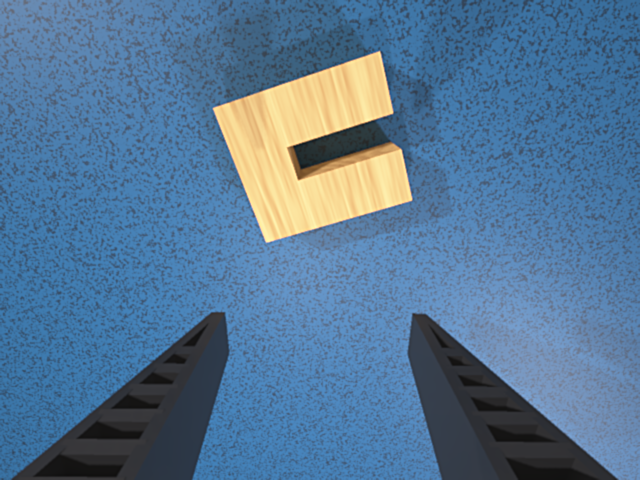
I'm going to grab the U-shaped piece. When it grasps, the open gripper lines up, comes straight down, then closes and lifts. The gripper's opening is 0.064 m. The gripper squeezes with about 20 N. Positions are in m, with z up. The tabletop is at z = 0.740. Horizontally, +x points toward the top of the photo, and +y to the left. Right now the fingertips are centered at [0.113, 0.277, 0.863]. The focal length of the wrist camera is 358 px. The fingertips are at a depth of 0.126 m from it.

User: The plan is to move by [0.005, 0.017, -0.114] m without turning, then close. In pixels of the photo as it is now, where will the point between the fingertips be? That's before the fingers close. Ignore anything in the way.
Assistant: [292, 215]

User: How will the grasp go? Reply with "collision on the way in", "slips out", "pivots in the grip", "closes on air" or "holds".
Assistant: collision on the way in

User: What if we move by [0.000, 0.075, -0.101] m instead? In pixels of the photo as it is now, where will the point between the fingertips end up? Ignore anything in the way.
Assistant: [195, 230]

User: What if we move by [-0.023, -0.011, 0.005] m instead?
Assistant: [350, 392]

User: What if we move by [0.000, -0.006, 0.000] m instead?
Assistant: [335, 333]

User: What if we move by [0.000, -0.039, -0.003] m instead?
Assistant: [426, 328]

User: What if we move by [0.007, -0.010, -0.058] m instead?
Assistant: [340, 248]

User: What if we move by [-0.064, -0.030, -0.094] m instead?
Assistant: [364, 324]
